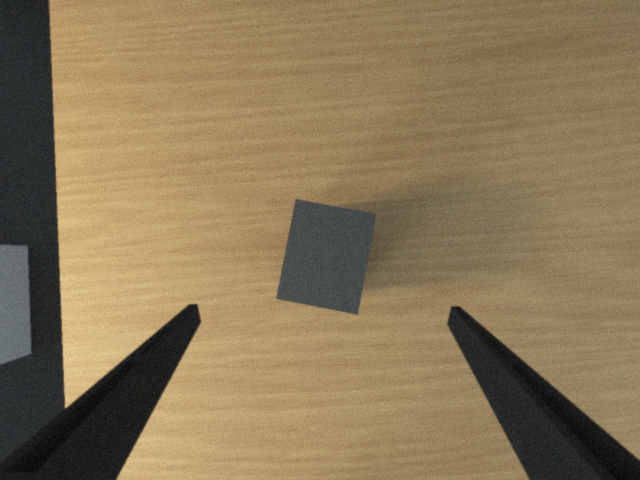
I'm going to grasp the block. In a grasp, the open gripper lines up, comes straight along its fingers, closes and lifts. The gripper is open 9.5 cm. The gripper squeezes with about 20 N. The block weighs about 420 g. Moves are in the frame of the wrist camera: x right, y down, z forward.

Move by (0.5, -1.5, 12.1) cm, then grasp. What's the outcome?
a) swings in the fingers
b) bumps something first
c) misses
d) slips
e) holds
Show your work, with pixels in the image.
Open fingertips: (270, 255) and (384, 255)
Their height above the table: 7.6 cm
Way in: clear.
The fingers overlap it by 2.3 cm from their tips.
Width at the pads: 6.7 cm
Once gripped, the pads press on it about 10° from head-on.
Weight: about 420 g
Center of mass: (325, 255)
The pads can hold that.
Answer: e

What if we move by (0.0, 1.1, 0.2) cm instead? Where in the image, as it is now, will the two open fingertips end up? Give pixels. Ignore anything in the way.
(201, 338) and (446, 341)

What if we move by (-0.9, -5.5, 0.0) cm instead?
(176, 170) and (425, 170)

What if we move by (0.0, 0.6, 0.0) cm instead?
(199, 328) and (448, 330)

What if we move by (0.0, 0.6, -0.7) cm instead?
(191, 334) and (457, 336)
